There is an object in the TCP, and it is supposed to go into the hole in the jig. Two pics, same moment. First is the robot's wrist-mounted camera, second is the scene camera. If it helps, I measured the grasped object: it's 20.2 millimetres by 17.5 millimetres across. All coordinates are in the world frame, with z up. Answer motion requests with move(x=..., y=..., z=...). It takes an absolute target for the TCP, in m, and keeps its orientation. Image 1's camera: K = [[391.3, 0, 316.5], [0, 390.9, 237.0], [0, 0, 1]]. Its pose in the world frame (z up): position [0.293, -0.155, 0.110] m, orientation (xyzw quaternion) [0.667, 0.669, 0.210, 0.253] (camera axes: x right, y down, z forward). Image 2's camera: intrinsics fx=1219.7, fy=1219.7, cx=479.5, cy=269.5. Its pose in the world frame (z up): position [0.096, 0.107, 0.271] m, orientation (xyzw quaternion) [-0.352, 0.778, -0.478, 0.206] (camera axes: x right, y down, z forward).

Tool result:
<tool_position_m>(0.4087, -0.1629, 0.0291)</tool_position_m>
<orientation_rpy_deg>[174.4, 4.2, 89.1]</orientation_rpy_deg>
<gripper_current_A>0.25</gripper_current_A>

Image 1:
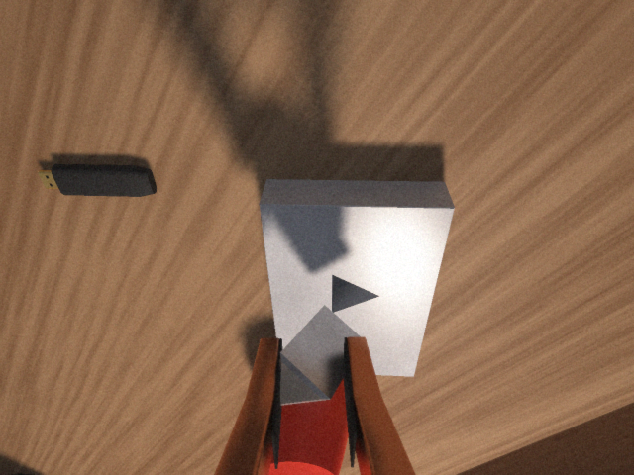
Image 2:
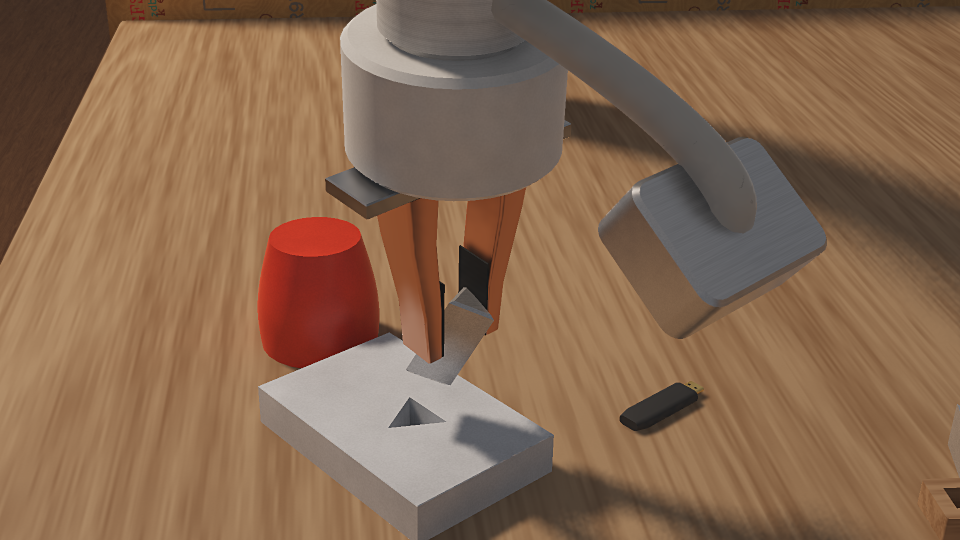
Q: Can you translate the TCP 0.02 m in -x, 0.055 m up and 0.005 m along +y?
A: move(x=0.3887, y=-0.1579, z=0.0841)
